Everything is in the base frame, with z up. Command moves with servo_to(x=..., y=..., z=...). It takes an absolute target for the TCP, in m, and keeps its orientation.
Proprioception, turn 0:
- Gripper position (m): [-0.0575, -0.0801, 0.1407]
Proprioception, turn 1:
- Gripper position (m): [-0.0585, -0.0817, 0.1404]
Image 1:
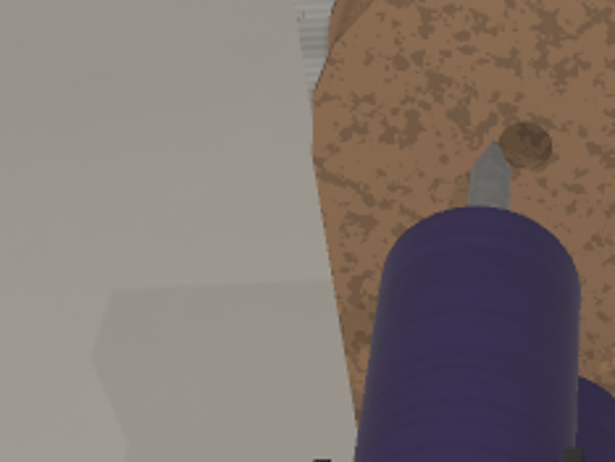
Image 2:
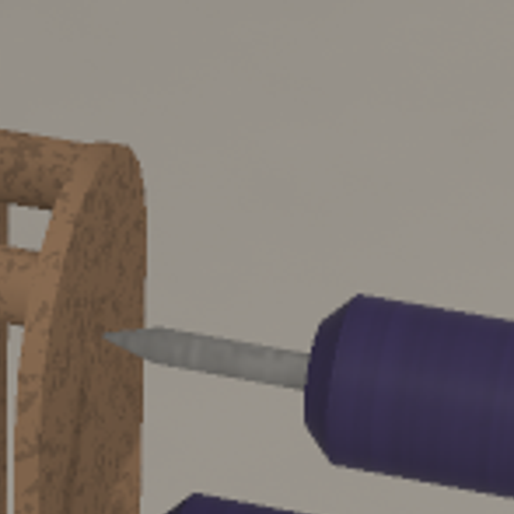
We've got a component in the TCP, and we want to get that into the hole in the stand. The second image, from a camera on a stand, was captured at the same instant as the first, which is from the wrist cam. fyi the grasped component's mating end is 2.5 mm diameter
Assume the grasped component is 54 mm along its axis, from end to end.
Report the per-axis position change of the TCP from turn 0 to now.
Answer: [-0.0010, -0.0016, -0.0003]
